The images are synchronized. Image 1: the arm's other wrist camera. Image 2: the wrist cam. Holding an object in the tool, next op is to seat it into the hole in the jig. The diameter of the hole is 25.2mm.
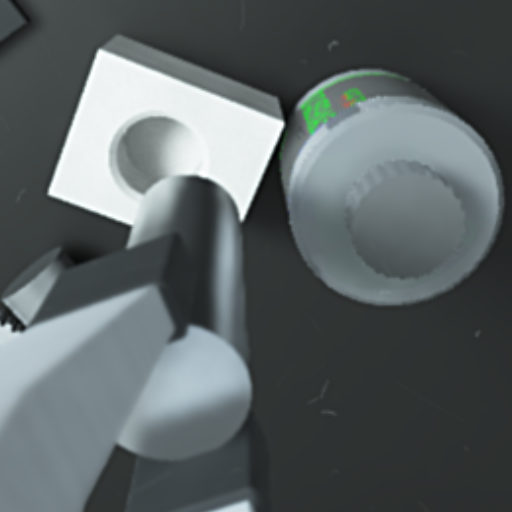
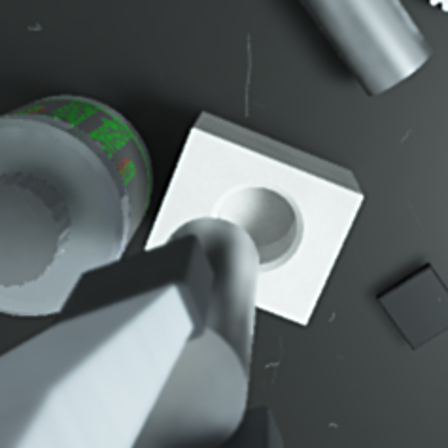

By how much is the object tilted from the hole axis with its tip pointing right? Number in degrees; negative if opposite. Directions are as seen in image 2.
1
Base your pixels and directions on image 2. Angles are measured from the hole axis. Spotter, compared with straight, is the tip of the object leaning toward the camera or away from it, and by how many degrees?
Away from the camera, 2°
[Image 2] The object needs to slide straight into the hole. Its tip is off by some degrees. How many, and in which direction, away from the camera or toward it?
2 degrees, away from the camera.
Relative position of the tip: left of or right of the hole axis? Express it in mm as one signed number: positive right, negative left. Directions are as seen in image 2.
-11.3
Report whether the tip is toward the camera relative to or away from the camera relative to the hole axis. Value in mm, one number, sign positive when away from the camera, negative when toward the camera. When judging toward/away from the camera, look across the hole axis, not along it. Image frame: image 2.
-1.8
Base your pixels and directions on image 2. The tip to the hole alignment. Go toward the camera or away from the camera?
away
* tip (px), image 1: (188,223)
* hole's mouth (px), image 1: (158,159)
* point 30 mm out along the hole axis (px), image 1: (147,192)
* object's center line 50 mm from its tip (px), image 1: (177,335)
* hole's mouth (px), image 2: (256,228)
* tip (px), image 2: (209,264)
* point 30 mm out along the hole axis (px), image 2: (254,260)
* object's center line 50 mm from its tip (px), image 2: (183,346)
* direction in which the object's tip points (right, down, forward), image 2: [0.03, -0.18, 0.98]
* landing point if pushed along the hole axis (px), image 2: (220,217)
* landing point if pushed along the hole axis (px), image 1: (196,171)
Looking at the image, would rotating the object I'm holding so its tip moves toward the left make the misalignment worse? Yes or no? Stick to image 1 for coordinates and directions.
Yes
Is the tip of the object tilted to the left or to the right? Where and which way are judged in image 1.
The tip is tilted to the left.
